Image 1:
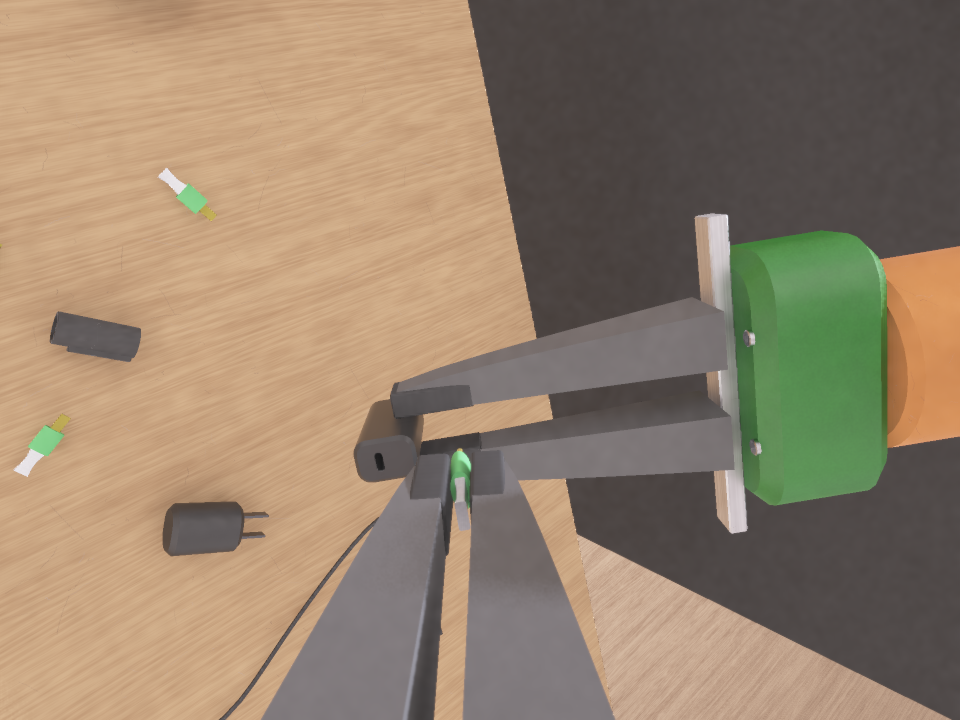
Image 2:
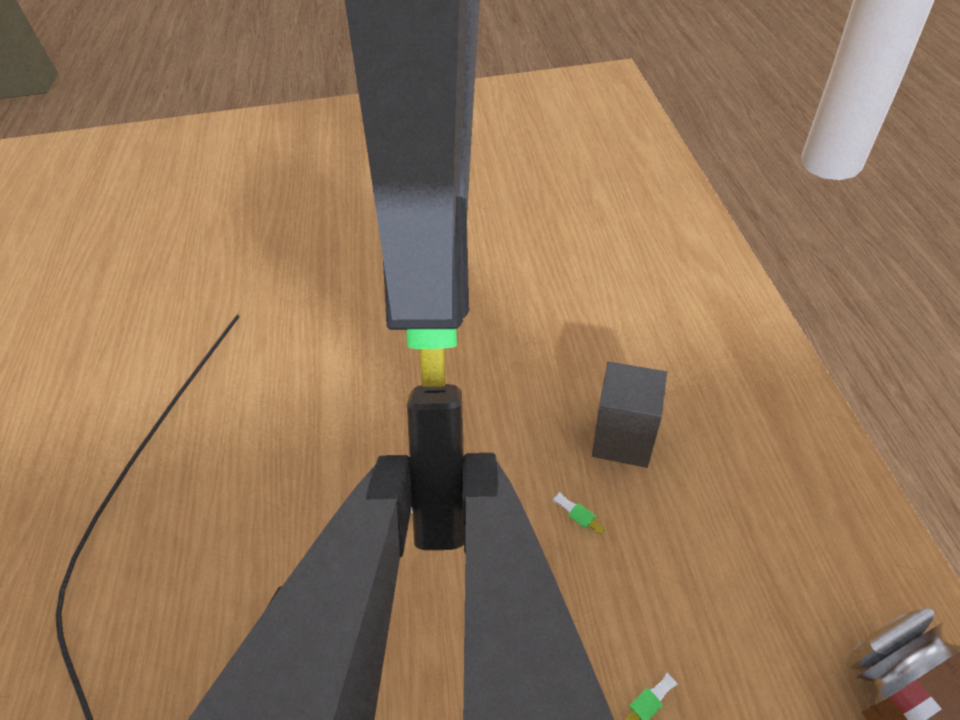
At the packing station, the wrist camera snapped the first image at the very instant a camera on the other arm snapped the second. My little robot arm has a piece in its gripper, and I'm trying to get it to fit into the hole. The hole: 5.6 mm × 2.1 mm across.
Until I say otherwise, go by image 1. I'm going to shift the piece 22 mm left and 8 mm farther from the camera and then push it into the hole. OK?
Yes. It's already straight, so go ahead.
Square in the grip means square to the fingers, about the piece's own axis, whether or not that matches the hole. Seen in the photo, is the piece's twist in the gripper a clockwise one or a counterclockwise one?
It's a counterclockwise twist.
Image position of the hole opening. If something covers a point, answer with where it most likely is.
(379, 462)
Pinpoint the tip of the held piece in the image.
(460, 456)
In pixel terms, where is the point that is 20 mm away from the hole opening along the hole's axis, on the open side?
(370, 492)
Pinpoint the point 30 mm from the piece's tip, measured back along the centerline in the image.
(462, 507)
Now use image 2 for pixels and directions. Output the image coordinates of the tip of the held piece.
(433, 385)
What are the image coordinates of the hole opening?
(434, 391)
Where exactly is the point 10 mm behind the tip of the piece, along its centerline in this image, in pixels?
(431, 339)
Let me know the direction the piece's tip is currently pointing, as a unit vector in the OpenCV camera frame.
[0.02, 0.97, 0.26]
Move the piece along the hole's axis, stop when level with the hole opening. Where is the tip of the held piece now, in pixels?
(435, 424)
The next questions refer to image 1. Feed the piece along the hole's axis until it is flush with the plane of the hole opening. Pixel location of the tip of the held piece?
(460, 444)
